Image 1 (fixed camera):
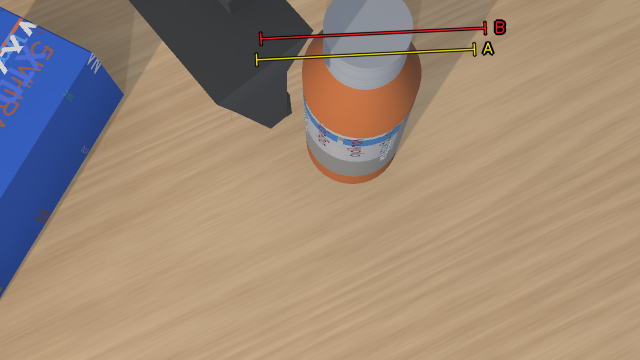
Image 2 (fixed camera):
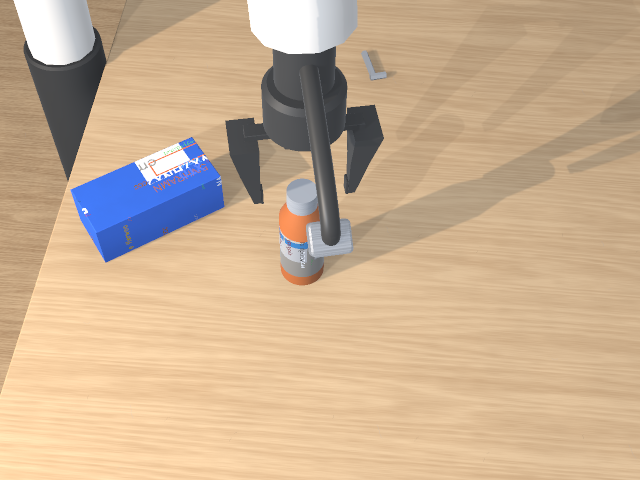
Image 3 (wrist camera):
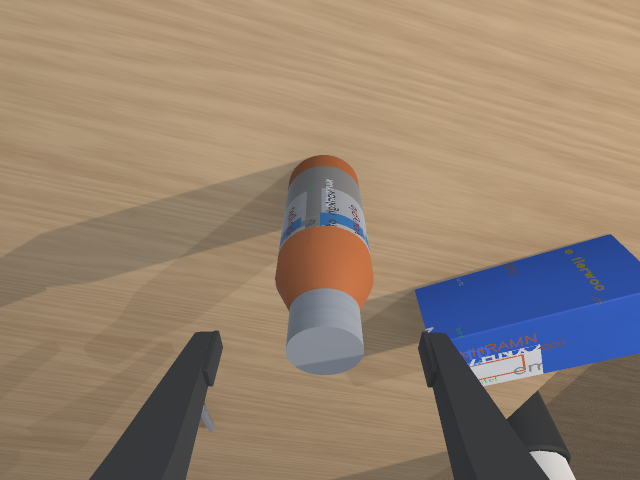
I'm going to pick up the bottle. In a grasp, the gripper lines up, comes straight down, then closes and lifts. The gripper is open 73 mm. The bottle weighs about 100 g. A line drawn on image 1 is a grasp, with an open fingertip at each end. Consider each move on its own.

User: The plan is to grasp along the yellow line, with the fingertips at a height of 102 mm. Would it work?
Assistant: Yes

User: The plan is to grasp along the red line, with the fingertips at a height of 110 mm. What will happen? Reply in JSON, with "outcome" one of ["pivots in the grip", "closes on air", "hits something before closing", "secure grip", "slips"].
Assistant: {"outcome": "secure grip"}
